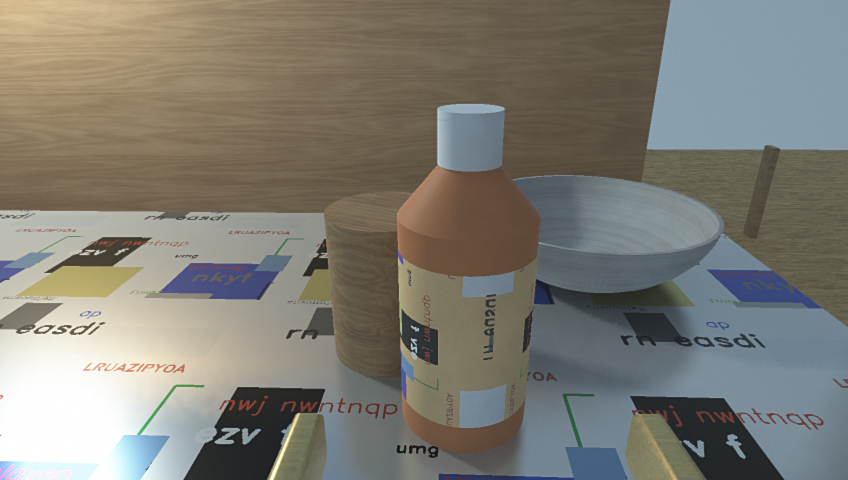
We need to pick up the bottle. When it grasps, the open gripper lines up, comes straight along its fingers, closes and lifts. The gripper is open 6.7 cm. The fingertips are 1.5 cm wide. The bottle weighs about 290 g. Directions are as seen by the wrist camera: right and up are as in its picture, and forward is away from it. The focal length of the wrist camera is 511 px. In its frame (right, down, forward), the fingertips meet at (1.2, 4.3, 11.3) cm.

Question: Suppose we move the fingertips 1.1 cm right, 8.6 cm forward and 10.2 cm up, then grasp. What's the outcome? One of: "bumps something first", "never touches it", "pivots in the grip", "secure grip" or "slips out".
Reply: never touches it

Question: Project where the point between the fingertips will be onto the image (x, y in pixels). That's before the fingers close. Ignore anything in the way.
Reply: (482, 88)

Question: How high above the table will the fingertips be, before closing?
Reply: 16.6 cm
